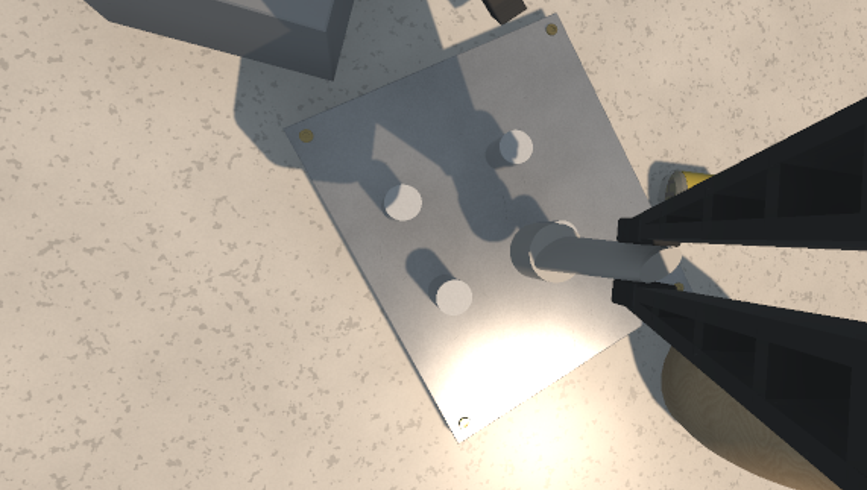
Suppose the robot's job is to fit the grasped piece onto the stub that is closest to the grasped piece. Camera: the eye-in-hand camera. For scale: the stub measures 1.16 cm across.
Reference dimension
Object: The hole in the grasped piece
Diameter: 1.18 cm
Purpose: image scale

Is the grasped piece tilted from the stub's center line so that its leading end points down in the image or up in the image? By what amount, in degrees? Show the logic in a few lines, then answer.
Leading end at (535, 250)
50 mm back along its center line: (601, 258)
If it were straight, that would be at (583, 255)
The difference has a component of 1.2 px down in the image
At about 3.77 px/mm, that's 1.2 / 3.77 = 0.3 mm
Its tail end leans asin(0.3 / 50) = 0° that way
So: 0°
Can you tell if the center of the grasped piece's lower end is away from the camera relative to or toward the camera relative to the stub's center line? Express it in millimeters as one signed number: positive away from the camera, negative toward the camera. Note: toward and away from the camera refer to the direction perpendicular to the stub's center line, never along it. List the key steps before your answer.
Leading end at (535, 250), stub at (562, 237)
Gap along the axis ≈ 4.1 mm
Pushed straight on, it lands at (532, 250)
Its miss has a component of 28.5 px toward the camera
Scale that way ≈ 2.81 px/mm
Offset = 28.5 / 2.81 = 10.1 mm
So: -10.1
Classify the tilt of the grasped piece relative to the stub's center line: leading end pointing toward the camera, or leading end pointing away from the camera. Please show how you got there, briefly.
Leading end at (535, 250)
50 mm back along its center line: (601, 258)
If it were straight, that would be at (583, 255)
The difference has a component of 18.7 px away from the camera
At about 3.54 px/mm, that's 18.7 / 3.54 = 5.3 mm
Its tail end leans asin(5.3 / 50) = 6° that way, so its leading end points toward the camera
So: Toward
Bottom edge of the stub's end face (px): (561, 253)
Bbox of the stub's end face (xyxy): [546, 220, 578, 253]
